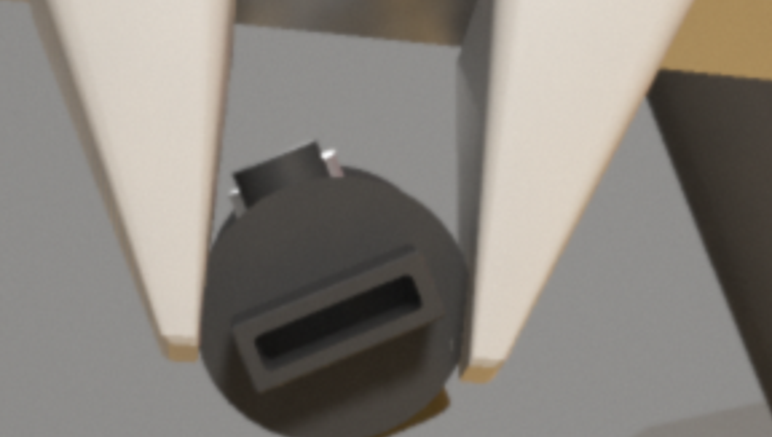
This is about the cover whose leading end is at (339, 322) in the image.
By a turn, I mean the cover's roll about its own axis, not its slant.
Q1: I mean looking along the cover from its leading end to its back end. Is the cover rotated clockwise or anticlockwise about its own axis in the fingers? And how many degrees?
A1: Anticlockwise, 27°
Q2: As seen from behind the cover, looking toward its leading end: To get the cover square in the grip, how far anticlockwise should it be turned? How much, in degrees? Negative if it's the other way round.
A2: 27
